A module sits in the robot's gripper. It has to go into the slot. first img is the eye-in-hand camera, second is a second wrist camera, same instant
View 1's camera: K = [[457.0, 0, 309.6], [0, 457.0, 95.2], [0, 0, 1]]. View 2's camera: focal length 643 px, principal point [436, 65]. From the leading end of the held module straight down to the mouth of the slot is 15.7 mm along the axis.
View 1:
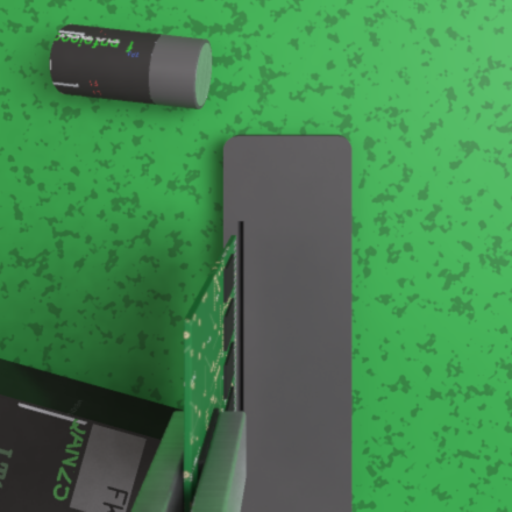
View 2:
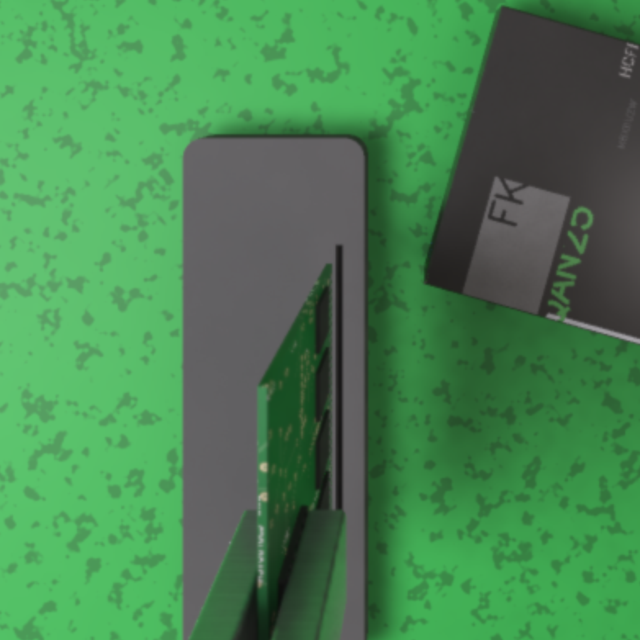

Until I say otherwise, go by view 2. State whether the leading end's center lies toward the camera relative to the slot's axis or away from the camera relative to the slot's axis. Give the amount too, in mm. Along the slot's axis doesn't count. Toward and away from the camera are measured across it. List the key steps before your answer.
View 2: leading end at [329, 438], slot at [339, 404]
View 1: leading end at [233, 359], slot at [240, 335]
Let g be the gap along the axis, d the offset away from view 2's camera, and s the offset to the right in view 2
s ≈ 0.0 mm
In view 2 it looks 7.6 mm out along the axis: 0.48 g + 0.88 d = 7.6
In view 1 it looks 7.5 mm out along the axis: 0.48 g - 0.88 d = 7.5
Solving: g = 15.7 mm, d = 0.1 mm
Answer: away, 0.1 mm
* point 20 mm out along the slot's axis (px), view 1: [231, 366]
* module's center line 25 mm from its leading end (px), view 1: [219, 409]
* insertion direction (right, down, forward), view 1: [0.00, 0.00, 1.00]
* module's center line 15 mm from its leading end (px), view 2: [318, 478]
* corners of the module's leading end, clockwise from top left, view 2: [326, 271], [332, 271], [332, 605], [326, 605]
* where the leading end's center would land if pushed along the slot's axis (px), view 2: [339, 404]
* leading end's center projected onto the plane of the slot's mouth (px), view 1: [240, 335]
